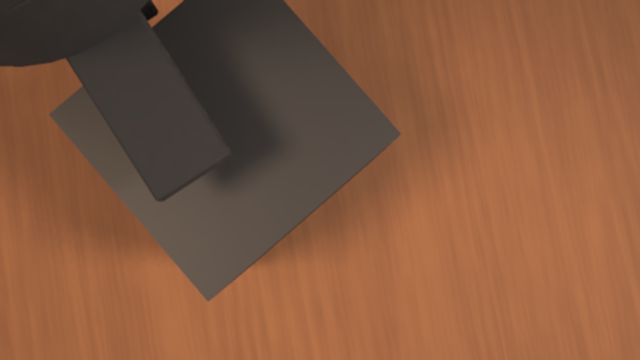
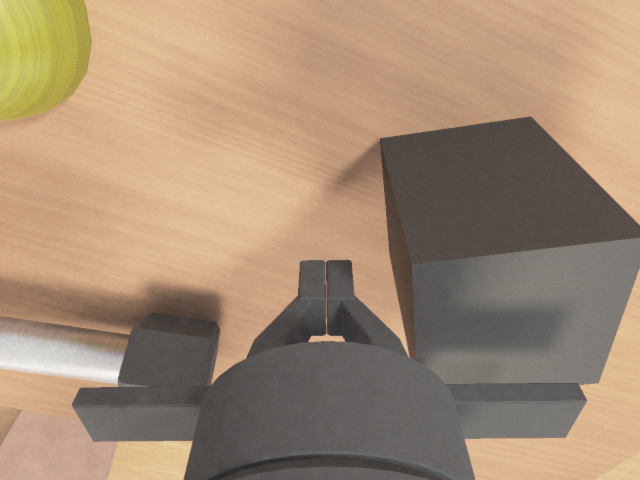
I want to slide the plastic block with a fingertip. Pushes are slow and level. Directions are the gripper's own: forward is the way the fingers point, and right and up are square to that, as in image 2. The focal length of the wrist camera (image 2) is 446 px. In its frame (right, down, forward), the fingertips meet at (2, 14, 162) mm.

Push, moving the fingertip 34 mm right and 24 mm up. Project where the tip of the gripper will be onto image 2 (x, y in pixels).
(427, 222)

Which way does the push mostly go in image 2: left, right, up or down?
right

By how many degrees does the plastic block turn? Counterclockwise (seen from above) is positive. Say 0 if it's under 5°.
-24

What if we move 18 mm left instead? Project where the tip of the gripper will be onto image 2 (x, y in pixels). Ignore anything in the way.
(274, 279)

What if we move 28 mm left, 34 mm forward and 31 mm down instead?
(264, 281)

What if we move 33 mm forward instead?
(325, 226)

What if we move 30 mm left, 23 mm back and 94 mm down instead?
(262, 471)

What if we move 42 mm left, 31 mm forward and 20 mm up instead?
(216, 187)
